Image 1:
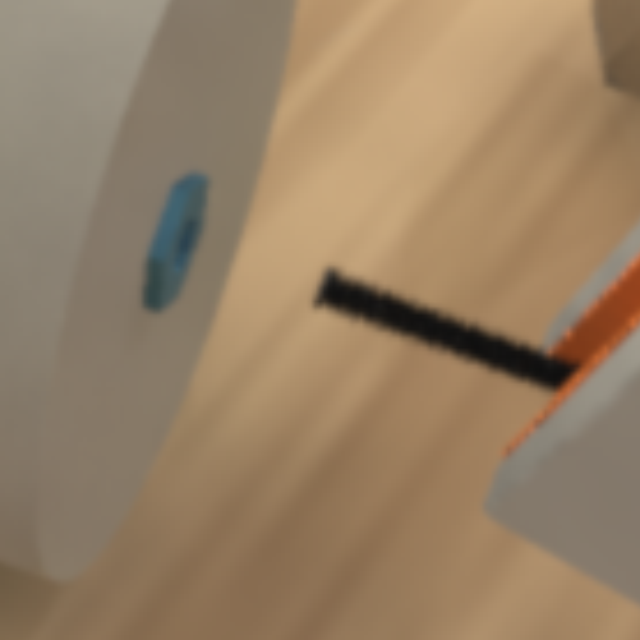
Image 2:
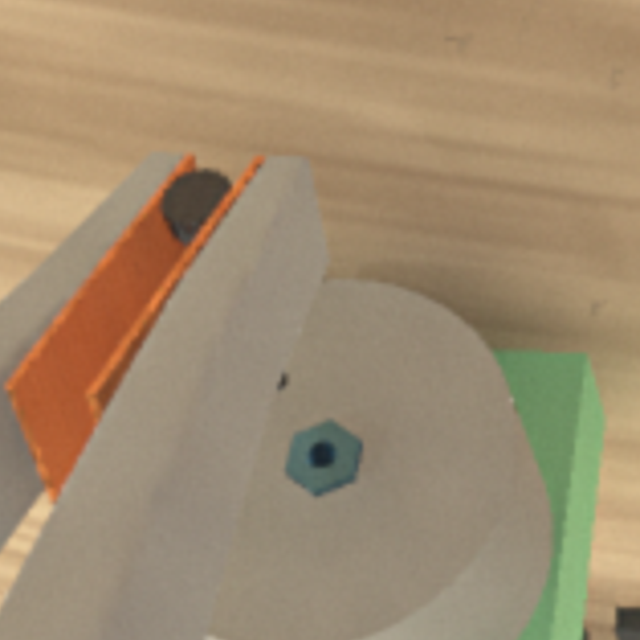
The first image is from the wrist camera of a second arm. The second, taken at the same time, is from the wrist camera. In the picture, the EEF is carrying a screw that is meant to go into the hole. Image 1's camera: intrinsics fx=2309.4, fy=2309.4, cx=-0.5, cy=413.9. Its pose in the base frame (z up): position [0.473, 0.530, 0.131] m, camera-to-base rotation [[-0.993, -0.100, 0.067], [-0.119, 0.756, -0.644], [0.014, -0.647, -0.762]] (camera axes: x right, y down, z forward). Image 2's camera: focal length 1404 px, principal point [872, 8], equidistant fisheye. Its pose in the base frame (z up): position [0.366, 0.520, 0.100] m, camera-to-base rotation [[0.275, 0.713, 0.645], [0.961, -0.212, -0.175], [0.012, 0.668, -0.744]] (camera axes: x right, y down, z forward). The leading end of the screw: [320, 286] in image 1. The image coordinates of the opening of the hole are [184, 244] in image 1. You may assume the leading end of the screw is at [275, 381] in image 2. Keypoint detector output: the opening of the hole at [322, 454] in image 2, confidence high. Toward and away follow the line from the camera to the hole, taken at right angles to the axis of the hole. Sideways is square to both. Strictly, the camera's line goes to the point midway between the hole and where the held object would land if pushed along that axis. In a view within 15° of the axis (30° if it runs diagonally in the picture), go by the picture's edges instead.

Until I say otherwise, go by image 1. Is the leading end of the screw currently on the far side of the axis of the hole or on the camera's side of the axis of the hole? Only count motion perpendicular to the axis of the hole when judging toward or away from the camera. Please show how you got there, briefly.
Image 1: tip at [320, 286], hole at [184, 244]
Image 2: tip at [275, 381], hole at [322, 454]
Let g be the gap along the axis, d the offset away from image 1's camera, and s the offset downward in image 1
s ≈ 0.0 mm
In image 1 it looks 8.9 mm out along the axis: 0.98 g + 0.19 d = 8.9
In image 2 it looks 9.0 mm out along the axis: 0.58 g + 0.81 d + 0.07 s = 9.0
Solving: g = 8.0 mm, d = 5.4 mm
So: Far side
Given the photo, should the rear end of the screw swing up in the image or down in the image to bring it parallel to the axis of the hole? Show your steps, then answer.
Tip at [320, 286]
10 mm back along its center line: [472, 343]
If it were straight, that would be at [475, 333]
The difference has a component of 10.2 px down in the image
At about 16.24 px/mm, that's 10.2 / 16.24 = 0.6 mm
Its rear end leans asin(0.6 / 10) = 3° that way, so its tip points up in the image
So: Up
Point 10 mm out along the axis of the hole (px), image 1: [340, 292]
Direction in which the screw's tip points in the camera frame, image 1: [-0.91, -0.36, 0.21]
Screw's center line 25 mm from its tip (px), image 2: [203, 215]
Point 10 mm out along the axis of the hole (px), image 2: [292, 404]
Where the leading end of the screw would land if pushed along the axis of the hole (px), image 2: [298, 422]
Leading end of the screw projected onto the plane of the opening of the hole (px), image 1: [199, 249]
